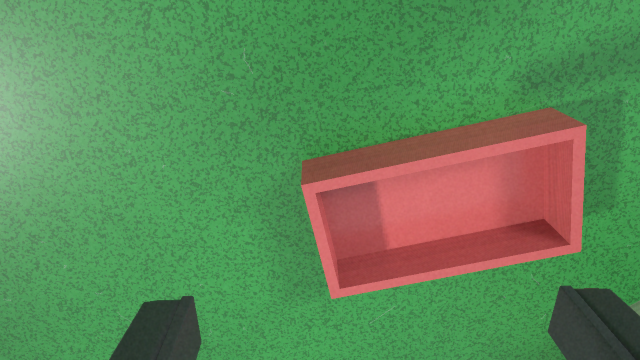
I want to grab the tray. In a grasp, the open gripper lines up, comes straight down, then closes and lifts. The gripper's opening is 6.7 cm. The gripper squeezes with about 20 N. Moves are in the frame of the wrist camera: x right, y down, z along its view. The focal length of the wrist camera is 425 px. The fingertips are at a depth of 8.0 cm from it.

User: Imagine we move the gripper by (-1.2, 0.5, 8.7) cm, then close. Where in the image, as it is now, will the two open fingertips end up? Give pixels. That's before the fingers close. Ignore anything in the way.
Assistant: (230, 258) and (400, 254)

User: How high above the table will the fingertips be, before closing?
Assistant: 1.2 cm

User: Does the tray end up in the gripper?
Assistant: No

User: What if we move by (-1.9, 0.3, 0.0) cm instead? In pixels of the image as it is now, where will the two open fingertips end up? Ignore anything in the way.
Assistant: (97, 333) and (452, 322)

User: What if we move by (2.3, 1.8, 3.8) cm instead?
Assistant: (320, 339) and (560, 332)

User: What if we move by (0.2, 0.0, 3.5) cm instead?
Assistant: (244, 275) and (490, 269)
